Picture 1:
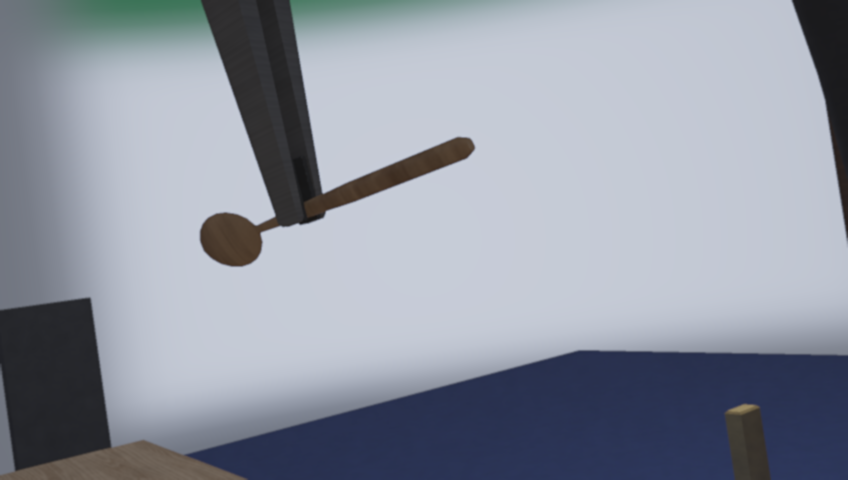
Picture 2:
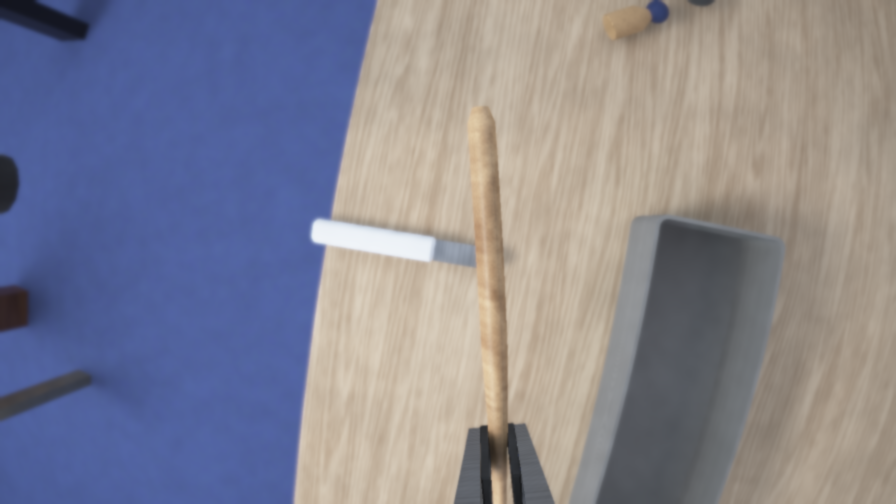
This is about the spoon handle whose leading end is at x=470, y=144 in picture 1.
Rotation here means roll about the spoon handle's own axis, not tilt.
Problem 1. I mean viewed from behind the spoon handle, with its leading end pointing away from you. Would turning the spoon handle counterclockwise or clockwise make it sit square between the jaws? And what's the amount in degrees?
24° counterclockwise
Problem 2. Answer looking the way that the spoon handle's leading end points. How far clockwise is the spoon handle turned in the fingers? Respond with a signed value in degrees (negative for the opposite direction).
24
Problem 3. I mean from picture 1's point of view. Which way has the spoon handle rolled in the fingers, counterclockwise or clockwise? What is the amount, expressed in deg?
24° counterclockwise
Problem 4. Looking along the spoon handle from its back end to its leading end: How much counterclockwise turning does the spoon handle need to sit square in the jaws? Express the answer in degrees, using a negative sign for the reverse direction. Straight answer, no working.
24
